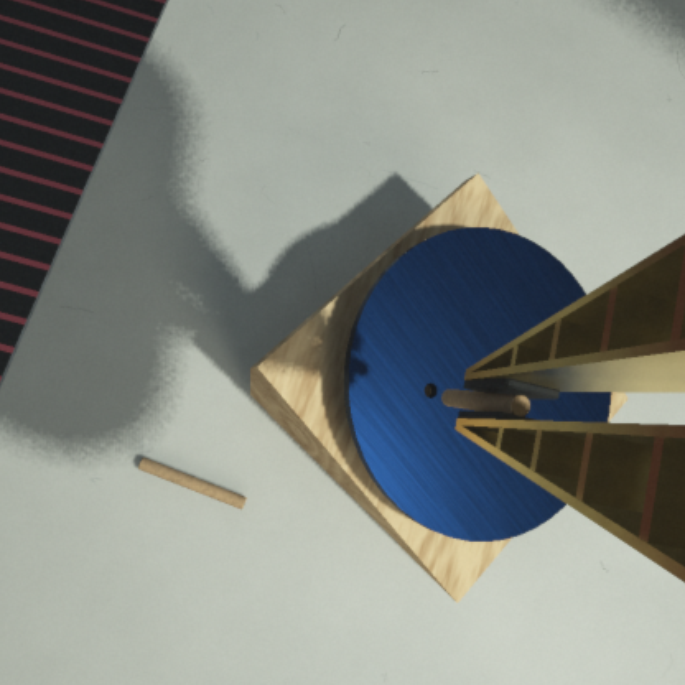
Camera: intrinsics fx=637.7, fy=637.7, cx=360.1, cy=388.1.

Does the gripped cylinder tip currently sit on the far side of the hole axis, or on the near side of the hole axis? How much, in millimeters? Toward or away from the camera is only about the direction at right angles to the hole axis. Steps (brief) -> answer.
Leading end at (449,397), hole at (430,390)
Gap along the axis ≈ 38.7 mm
Pushed straight in, it lands at (387,398)
Its miss has a component of 43.3 px to the near side
Scale that way ≈ 2.6 px/mm
Offset = 43.3 / 2.6 = 16.7 mm
Answer: 16.7 mm to the near side
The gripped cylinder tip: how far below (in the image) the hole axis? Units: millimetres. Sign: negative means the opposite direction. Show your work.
Leading end at (449,397), hole at (430,390)
Gap along the axis ≈ 38.7 mm
Pushed straight in, it lands at (387,398)
Its miss has a component of 6.7 px toward the bottom of the picture
Scale that way ≈ 2.95 px/mm
Offset = 6.7 / 2.95 = 2.3 mm
Answer: 2.3
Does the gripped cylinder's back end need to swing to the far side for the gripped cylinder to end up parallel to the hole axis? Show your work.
Leading end at (449,397)
30 mm back along its center line: (498,403)
If it were straight, that would be at (517,396)
The difference has a component of 17.8 px to the near side
At about 3.51 px/mm, that's 17.8 / 3.51 = 5.1 mm
Its back end leans asin(5.1 / 30) = 10° that way, so its leading end points to the far side
Answer: Yes
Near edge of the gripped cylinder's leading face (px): (441,397)
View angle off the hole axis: 30°
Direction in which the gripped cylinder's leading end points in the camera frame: [-0.25, -0.03, 0.97]
